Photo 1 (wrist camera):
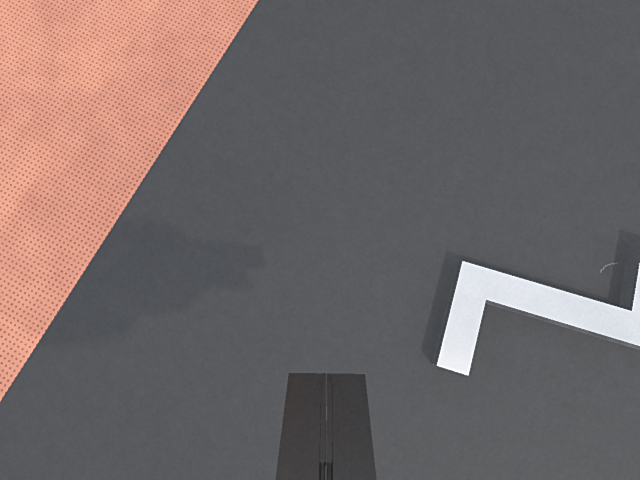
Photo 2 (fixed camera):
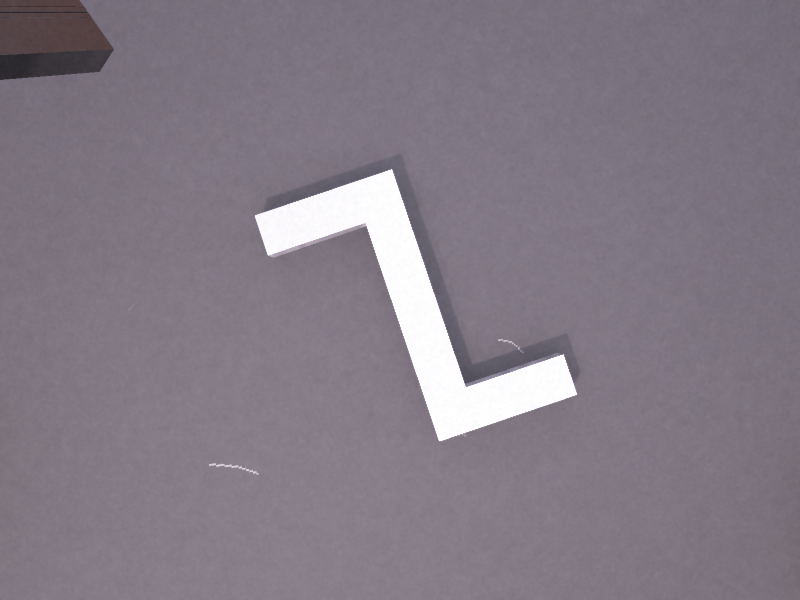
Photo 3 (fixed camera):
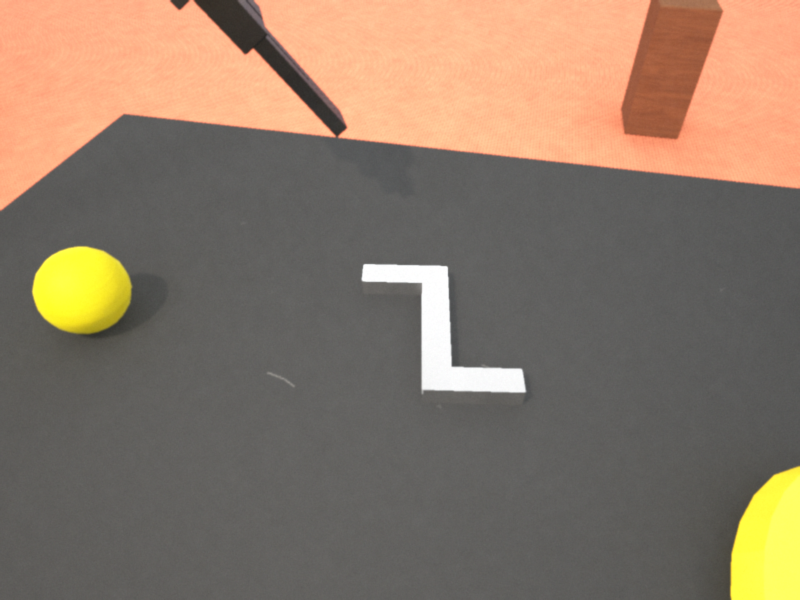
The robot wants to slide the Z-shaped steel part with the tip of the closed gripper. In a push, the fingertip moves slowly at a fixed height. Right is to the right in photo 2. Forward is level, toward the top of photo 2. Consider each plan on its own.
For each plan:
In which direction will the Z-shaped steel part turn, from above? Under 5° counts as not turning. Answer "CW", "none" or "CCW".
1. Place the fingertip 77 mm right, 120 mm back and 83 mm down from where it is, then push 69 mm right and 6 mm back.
CCW
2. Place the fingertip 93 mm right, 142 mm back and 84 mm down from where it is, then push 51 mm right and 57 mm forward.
CCW
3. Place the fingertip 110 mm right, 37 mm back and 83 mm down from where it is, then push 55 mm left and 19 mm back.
CCW
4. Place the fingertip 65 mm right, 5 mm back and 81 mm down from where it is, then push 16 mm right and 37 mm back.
none
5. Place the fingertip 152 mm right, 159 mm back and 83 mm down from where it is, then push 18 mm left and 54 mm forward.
CCW
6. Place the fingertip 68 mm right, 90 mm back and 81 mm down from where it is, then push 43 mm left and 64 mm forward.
CW
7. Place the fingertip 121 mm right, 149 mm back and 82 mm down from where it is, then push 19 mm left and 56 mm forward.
none
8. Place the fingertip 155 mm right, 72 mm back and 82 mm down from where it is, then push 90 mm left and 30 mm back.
CW
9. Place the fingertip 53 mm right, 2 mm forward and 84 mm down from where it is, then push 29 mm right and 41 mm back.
none
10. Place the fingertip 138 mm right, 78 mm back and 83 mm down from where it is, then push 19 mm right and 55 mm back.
CW
